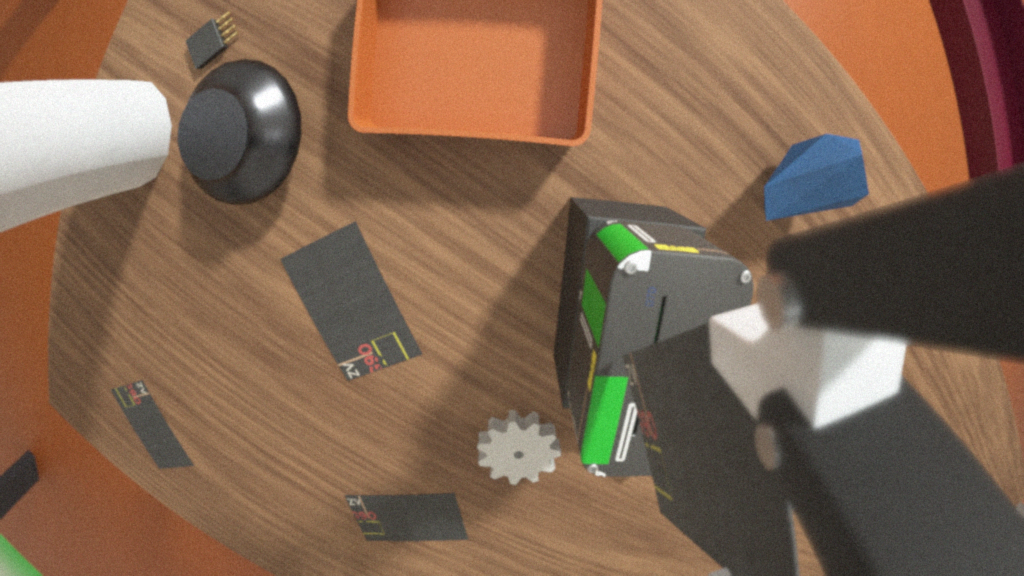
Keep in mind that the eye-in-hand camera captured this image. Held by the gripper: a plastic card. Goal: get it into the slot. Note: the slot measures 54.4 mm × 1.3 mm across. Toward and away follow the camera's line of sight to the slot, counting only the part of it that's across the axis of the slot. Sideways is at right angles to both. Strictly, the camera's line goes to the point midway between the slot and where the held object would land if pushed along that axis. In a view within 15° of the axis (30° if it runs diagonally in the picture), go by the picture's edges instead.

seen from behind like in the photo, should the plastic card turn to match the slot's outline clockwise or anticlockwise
clockwise

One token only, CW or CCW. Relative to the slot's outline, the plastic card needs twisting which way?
CW

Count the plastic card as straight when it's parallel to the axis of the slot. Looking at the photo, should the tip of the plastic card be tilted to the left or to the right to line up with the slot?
To the right.

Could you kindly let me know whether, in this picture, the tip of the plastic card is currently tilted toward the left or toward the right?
The tip is tilted toward the left.

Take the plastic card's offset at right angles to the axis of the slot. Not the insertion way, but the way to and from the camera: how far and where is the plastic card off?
10.2 mm too far from the camera

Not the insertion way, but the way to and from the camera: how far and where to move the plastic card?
10.2 mm closer to the camera

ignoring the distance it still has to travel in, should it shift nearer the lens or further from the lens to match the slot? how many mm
nearer the lens, 10.2 mm

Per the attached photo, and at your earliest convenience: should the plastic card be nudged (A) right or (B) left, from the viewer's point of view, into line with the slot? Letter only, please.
A

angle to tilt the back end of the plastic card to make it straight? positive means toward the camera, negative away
-30°

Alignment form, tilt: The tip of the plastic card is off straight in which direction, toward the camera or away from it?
The tip is off straight by 30° away from the camera.
